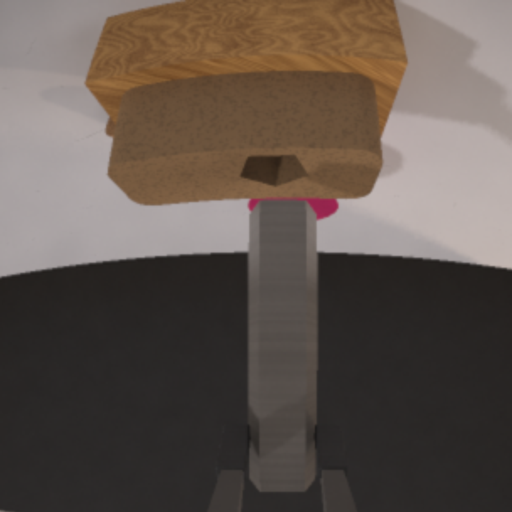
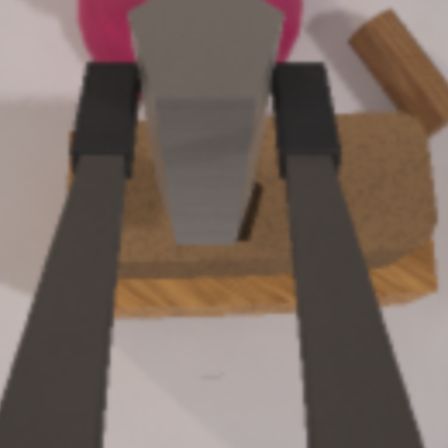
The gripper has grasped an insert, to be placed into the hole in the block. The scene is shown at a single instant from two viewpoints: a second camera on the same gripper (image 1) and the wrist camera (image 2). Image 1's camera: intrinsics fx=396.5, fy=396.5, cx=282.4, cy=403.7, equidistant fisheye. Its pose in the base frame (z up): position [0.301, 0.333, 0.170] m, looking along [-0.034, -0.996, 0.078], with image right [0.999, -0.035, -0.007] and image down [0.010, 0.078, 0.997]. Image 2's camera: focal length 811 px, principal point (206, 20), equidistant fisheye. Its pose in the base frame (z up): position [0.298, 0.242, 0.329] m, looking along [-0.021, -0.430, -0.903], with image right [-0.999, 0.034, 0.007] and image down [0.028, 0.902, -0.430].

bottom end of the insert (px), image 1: (282, 210)
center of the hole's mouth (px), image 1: (273, 170)
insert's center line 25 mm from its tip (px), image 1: (282, 274)
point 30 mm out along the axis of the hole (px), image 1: (272, 237)
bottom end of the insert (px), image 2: (205, 206)
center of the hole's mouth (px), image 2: (218, 202)
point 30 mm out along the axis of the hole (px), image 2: (220, 178)
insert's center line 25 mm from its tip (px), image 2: (205, 179)
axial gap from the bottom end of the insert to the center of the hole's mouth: 20.8 mm
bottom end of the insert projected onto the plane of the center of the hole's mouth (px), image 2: (205, 221)
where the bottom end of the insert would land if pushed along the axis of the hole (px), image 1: (283, 163)

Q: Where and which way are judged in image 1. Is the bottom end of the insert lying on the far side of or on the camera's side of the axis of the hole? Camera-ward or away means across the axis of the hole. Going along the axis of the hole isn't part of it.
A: camera's side

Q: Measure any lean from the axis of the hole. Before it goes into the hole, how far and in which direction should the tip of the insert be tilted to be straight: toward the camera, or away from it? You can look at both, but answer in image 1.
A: 3° away from the camera

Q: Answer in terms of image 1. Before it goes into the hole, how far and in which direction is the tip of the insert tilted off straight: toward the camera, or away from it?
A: 3° toward the camera

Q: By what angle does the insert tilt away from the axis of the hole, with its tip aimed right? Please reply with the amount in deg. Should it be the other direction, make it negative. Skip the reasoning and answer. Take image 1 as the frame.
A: 0

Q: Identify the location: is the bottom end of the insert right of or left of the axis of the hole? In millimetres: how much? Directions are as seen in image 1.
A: 3.8 mm right

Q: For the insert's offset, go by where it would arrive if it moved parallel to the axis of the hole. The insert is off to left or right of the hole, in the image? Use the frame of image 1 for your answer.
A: Right
